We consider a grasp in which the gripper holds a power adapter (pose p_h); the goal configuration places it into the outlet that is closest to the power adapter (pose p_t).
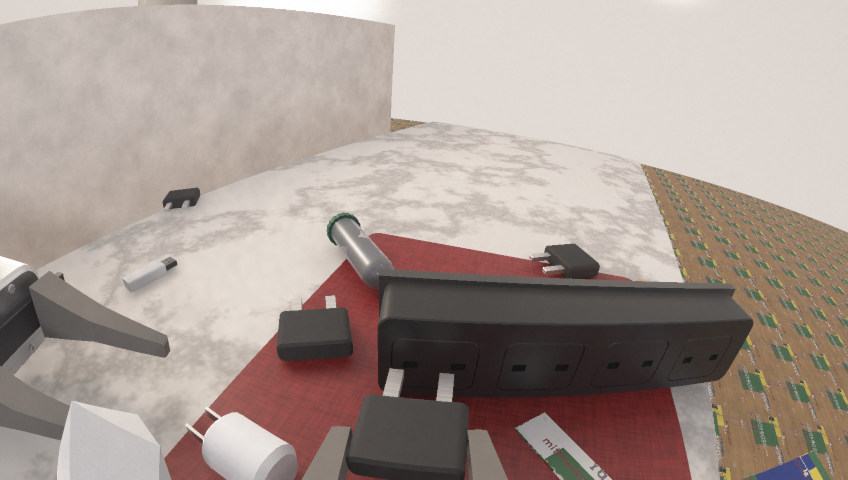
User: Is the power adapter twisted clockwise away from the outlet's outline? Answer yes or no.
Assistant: No
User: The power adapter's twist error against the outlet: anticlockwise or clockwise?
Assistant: The twist error is anticlockwise.
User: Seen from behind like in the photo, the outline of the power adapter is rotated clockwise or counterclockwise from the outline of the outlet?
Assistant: counterclockwise
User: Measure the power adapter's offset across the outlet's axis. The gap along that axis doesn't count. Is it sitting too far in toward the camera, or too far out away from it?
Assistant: Too far in toward the camera
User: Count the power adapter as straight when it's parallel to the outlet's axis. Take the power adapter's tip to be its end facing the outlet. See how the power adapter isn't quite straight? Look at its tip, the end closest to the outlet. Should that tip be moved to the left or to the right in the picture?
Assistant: Left
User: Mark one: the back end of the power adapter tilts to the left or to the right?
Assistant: left
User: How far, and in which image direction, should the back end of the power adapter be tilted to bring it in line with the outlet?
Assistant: 6° to the right
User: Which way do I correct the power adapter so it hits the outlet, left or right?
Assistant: right
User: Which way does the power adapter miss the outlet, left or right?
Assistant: left
